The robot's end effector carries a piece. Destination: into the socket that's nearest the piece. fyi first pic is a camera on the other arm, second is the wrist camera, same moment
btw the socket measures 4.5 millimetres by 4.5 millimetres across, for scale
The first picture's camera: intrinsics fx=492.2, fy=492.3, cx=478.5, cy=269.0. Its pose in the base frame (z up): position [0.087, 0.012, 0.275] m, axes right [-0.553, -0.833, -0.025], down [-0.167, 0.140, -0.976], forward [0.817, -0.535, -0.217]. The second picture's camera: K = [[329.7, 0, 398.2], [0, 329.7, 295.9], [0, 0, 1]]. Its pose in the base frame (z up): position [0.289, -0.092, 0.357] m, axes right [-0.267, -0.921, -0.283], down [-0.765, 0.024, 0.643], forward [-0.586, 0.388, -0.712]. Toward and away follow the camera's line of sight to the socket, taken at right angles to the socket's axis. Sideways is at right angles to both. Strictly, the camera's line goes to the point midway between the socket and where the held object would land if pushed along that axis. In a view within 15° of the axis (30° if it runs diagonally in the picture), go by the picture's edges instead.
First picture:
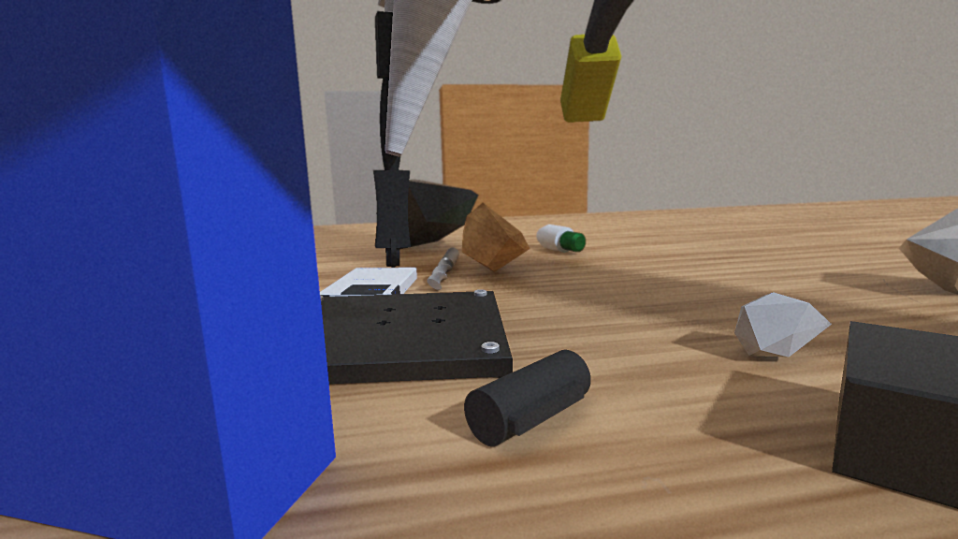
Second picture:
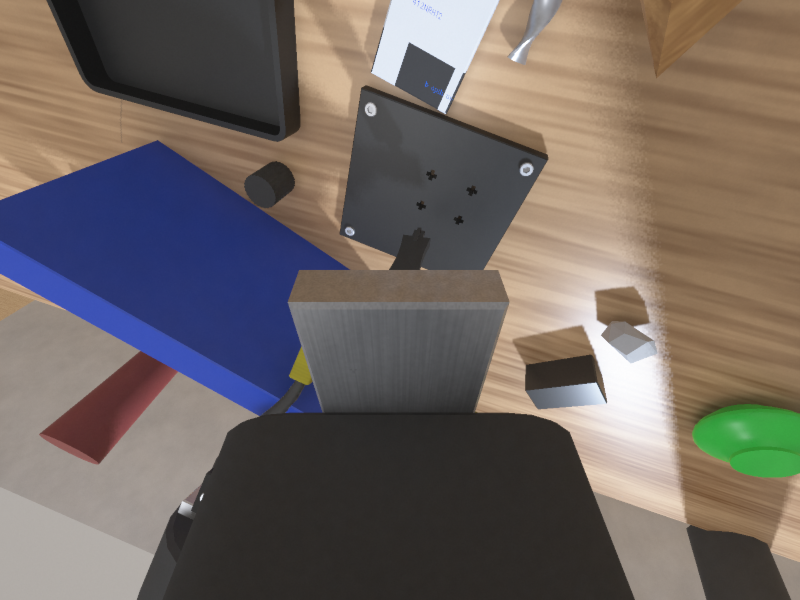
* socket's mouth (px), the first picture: (383, 322)
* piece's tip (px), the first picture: (393, 265)
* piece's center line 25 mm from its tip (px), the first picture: (391, 185)
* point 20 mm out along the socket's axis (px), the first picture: (379, 262)
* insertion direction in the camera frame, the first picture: [0.02, 0.98, 0.22]
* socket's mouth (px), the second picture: (421, 205)
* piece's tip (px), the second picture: (419, 231)
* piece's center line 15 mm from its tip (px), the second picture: (411, 253)
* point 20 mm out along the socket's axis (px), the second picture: (409, 227)
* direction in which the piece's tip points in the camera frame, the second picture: [0.24, -0.68, 0.70]
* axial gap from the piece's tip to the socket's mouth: 18.9 mm
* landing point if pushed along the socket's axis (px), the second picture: (429, 210)
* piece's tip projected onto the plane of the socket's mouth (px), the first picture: (396, 322)

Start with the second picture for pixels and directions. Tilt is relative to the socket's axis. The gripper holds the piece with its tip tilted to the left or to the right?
The tip is tilted to the left.

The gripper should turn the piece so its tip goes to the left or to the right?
So the tip goes to the right.

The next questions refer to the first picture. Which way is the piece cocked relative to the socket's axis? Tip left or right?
left

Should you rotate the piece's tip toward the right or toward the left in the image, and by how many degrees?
Toward the right, 3°
